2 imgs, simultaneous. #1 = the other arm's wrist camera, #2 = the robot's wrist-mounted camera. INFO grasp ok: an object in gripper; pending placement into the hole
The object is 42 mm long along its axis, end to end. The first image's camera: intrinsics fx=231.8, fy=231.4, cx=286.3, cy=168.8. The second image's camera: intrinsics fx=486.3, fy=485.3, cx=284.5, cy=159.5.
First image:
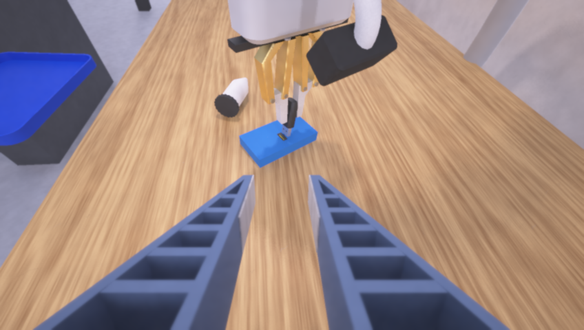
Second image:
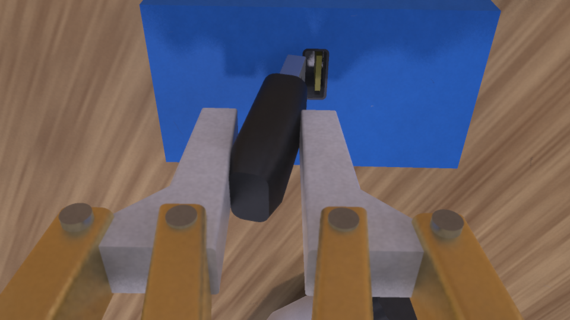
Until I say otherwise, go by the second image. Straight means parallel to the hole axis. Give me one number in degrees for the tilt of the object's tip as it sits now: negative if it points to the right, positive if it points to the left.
-11°

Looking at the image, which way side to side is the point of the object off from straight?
Right

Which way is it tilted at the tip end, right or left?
right

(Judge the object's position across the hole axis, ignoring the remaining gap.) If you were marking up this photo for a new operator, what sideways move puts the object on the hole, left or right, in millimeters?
Right, 5 mm

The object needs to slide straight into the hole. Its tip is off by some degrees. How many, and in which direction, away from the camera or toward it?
5 degrees, toward the camera.

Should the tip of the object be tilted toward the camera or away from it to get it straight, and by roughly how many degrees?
Away from the camera, 5°

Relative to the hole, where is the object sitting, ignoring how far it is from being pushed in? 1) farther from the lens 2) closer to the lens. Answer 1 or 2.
2

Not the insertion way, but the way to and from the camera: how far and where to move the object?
1 mm farther from the camera
